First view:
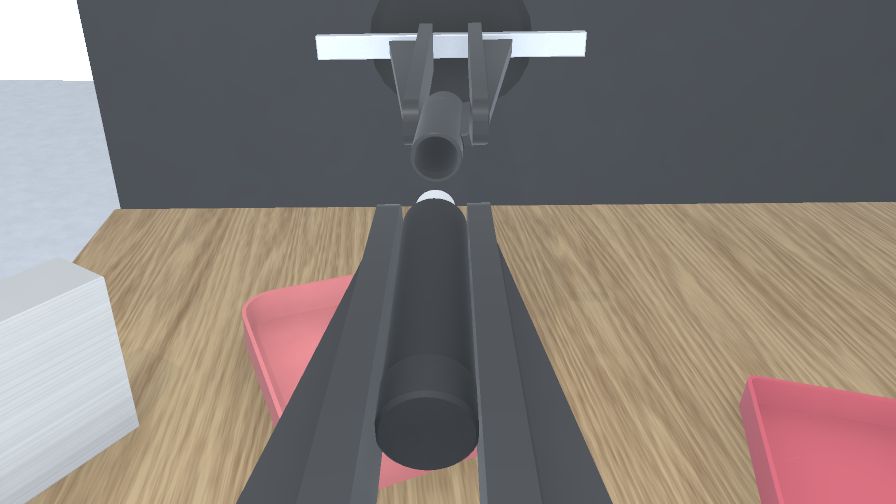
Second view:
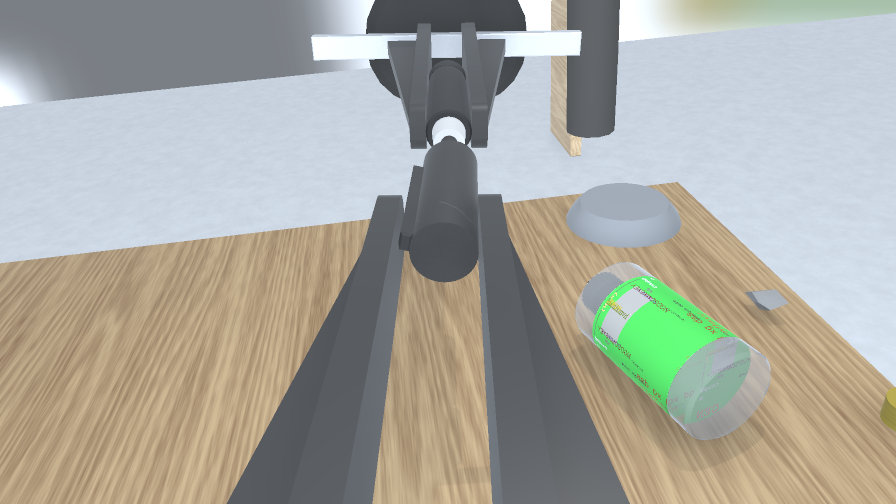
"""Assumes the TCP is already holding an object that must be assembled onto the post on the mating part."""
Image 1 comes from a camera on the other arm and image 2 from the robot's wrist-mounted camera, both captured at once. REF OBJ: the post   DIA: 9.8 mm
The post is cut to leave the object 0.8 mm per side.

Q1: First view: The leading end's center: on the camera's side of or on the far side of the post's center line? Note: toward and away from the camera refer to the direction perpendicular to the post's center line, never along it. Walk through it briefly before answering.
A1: The first view: leading end at (436, 158), post at (435, 196)
The second view: leading end at (450, 165), post at (449, 151)
Let g be the gap along the axis, d the offset away from the first view's camera, and s the offset to the right in the first view
s ≈ -0.4 mm
In the first view it looks 9.8 mm out along the axis: 0.4 g - 0.91 d = 9.8
In the second view it looks 3.3 mm out along the axis: 0.35 g + 0.93 d + 0.05 s = 3.3
Solving: g = 17.6 mm, d = -3.0 mm
Final answer: Camera's side
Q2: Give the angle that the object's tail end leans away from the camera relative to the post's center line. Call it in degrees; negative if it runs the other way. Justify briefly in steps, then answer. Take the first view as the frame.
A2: Leading end at (436, 158)
30 mm back along its center line: (441, 124)
If it were straight, that would be at (437, 121)
The difference has a component of 1.9 px away from the camera
At about 3.31 px/mm, that's 1.9 / 3.31 = 0.6 mm
Its tail end leans asin(0.6 / 30) = 1° that way, so its leading end points towards the camera
Final answer: +1
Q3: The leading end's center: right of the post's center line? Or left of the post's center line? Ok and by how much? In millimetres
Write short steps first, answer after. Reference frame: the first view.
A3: Leading end at (436, 158), post at (435, 196)
Gap along the axis ≈ 17.3 mm
Pushed straight on, it lands at (434, 184)
Its miss has a component of 1.6 px left
Scale that way ≈ 4.33 px/mm
Offset = 1.6 / 4.33 = 0.4 mm
Final answer: Left, 0.4 mm
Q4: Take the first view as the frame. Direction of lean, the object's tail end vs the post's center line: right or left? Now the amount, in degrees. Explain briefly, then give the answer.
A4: Leading end at (436, 158)
30 mm back along its center line: (441, 124)
If it were straight, that would be at (437, 121)
The difference has a component of 4.3 px right
At about 3.41 px/mm, that's 4.3 / 3.41 = 1.3 mm
Its tail end leans asin(1.3 / 30) = 2° that way, so its leading end points left
Final answer: Right, 2°
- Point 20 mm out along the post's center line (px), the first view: (437, 165)
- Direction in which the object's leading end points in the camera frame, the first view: [-0.04, 0.46, -0.89]
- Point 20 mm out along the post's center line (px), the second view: (450, 181)
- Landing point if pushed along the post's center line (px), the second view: (449, 141)
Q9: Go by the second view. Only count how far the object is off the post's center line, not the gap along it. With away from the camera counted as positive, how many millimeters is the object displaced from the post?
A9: -3.0 mm
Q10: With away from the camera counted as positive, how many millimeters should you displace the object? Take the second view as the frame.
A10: 3.0 mm
